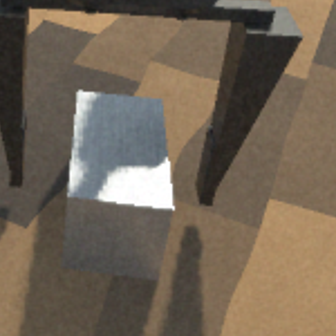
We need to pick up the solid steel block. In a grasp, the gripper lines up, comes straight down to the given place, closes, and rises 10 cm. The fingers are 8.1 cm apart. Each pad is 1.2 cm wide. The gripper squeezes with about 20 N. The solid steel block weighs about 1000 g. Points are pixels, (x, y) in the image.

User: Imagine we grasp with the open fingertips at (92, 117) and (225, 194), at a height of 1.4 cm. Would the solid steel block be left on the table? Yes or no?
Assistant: Yes
